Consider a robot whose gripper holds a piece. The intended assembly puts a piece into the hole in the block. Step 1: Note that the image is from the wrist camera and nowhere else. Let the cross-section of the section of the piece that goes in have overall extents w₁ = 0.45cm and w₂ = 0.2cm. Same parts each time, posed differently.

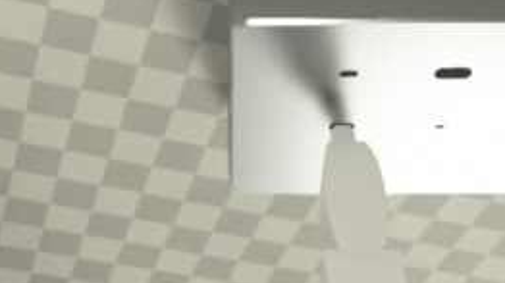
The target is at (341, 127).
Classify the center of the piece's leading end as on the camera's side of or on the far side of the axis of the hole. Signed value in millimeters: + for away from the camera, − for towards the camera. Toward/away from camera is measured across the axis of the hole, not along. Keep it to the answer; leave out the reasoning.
0.0
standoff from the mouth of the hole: 0.2 mm

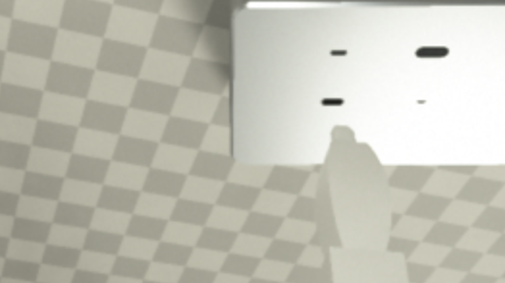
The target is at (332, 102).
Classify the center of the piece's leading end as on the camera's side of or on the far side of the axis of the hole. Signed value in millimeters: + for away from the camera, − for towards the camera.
-9.3
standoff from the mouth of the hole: 15.5 mm

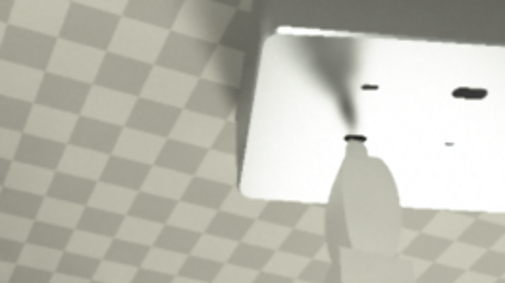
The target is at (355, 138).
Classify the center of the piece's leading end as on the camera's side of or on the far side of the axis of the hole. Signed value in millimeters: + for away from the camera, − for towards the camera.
0.0
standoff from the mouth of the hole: 1.1 mm

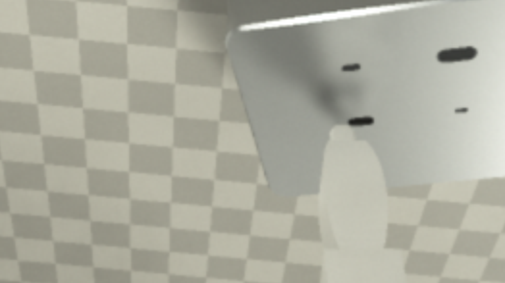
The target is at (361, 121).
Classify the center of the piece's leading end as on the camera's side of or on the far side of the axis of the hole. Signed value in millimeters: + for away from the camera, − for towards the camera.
0.1
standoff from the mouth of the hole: 1.3 mm

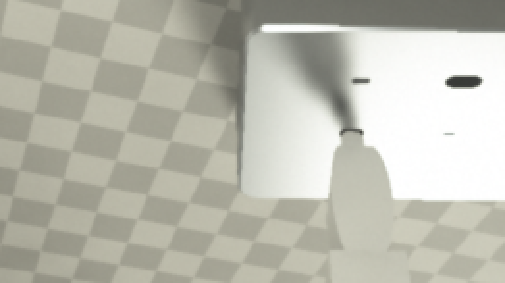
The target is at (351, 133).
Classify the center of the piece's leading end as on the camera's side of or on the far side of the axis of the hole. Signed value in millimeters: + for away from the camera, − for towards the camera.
0.0
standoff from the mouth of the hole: 0.2 mm

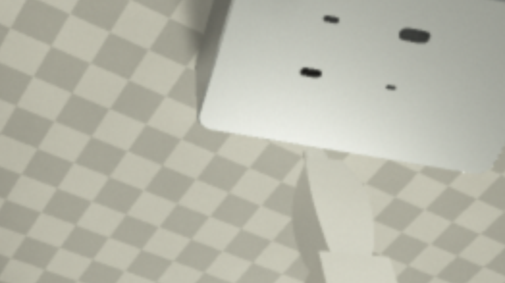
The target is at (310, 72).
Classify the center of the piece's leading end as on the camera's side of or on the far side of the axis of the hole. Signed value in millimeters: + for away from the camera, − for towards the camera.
-1.6
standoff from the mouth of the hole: 25.1 mm

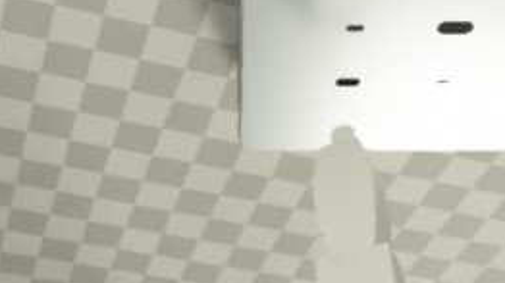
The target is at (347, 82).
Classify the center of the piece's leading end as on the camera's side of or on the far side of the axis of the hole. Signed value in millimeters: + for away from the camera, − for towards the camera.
1.0
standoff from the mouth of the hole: 10.1 mm

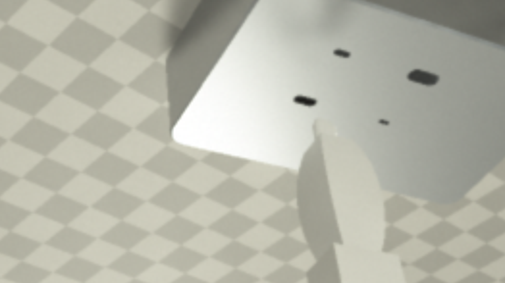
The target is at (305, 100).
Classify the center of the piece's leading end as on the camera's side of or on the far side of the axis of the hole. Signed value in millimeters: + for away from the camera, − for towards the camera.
-2.7
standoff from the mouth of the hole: 8.0 mm
